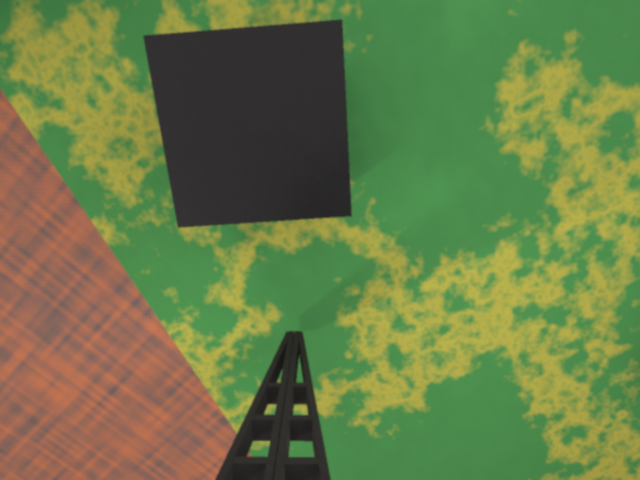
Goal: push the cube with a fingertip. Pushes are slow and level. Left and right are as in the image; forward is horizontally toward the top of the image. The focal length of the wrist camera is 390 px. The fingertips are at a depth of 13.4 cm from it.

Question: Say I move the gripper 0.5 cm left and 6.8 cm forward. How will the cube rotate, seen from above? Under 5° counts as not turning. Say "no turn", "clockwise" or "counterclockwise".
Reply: no turn

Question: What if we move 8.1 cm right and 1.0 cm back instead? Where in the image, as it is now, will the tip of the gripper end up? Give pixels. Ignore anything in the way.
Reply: (525, 365)
